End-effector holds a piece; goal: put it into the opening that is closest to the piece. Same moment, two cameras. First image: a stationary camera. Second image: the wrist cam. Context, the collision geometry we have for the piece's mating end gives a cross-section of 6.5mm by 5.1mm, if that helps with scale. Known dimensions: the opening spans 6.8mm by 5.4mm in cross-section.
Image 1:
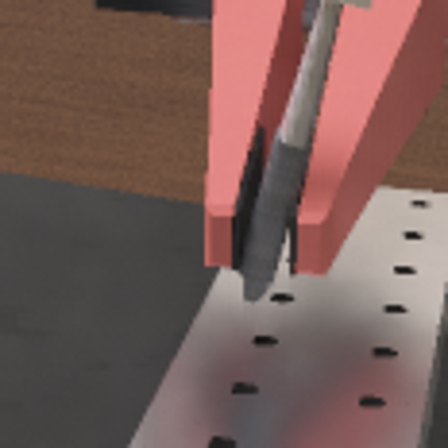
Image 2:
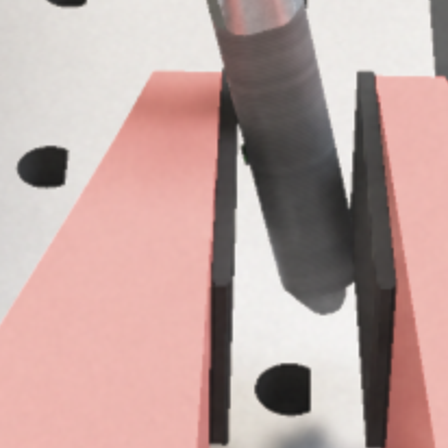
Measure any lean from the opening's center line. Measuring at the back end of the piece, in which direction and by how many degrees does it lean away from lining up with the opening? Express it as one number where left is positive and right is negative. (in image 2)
+12°
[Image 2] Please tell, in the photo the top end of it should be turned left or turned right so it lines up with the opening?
right
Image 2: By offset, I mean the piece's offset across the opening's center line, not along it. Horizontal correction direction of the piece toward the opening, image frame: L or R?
L
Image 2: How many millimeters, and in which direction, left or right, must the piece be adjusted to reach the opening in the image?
3.1 mm, left
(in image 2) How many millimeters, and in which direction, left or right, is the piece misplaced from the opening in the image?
3.1 mm, right
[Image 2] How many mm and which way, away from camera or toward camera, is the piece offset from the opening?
2.5 mm away from the camera.
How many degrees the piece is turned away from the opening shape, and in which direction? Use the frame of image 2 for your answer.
11° counterclockwise
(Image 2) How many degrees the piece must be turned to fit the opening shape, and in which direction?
11° clockwise
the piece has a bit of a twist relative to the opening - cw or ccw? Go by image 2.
ccw
